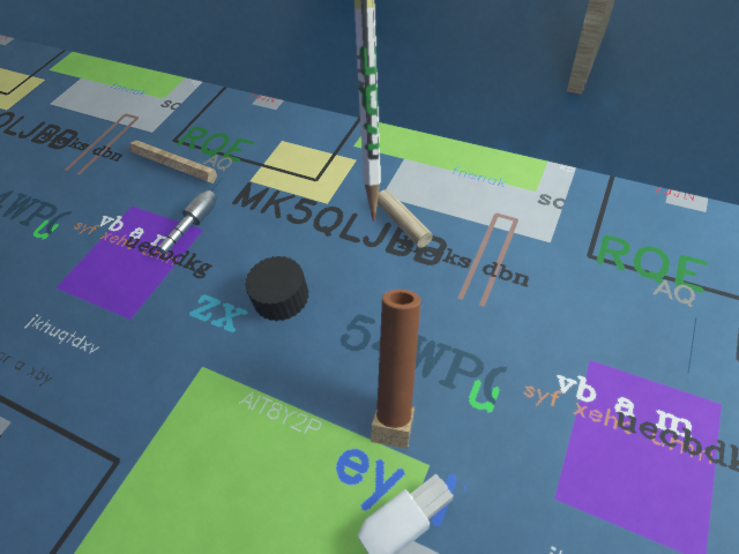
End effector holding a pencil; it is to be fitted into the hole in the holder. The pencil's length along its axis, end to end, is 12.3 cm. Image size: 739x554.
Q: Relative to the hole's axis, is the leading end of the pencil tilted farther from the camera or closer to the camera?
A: closer
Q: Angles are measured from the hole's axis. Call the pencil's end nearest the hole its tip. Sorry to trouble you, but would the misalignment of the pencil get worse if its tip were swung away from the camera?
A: No
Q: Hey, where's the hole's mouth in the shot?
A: (401, 298)
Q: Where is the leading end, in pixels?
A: (373, 221)
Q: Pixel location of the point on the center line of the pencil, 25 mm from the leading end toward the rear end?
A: (371, 158)
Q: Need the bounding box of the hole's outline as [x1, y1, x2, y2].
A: [389, 292, 413, 304]
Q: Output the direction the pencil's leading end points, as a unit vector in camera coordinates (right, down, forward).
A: [0.05, 0.91, 0.40]
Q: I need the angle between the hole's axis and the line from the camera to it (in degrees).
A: 60.5
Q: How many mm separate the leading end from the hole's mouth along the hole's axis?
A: 35.3 mm
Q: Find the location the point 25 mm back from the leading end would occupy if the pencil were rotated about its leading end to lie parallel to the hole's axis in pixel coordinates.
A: (375, 159)
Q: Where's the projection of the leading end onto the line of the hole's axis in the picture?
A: (406, 221)
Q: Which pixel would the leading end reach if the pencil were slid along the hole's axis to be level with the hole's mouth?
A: (370, 298)
